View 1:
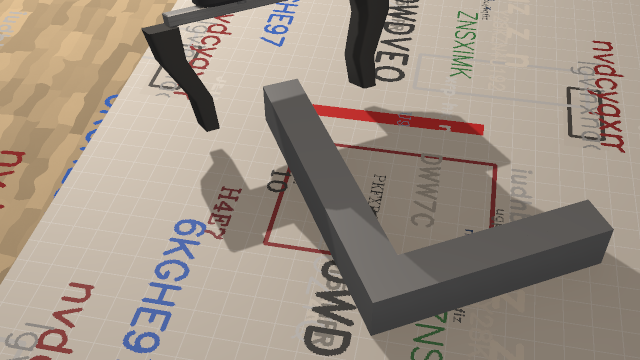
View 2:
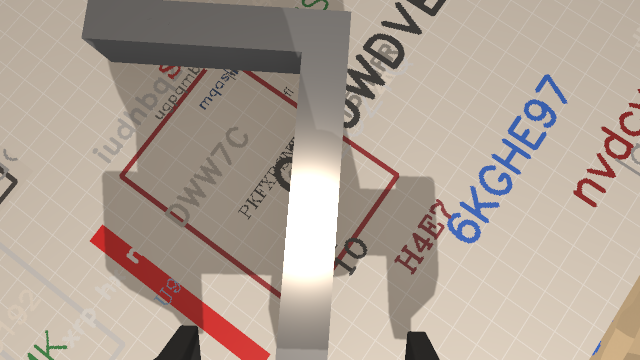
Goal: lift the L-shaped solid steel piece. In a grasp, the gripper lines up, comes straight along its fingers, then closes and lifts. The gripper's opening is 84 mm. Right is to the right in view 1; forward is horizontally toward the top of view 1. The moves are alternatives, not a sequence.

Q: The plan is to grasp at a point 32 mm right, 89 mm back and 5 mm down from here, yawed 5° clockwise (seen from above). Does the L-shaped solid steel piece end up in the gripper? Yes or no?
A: Yes

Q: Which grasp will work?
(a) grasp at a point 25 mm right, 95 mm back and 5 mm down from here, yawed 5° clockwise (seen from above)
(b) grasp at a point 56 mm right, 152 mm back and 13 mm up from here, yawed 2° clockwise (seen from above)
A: (a)

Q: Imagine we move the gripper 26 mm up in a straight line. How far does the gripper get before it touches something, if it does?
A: All the way

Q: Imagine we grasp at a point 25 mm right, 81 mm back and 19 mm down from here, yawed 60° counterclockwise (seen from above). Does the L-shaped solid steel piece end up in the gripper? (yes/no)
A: no

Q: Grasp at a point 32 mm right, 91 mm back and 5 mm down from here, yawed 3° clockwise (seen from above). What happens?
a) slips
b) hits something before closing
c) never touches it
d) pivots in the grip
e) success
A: e

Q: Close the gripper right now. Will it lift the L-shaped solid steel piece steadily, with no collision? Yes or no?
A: No

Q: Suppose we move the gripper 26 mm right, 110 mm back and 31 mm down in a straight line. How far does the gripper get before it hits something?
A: About 47 mm

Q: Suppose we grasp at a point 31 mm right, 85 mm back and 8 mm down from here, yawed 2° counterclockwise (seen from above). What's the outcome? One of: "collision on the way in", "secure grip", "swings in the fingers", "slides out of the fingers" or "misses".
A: secure grip
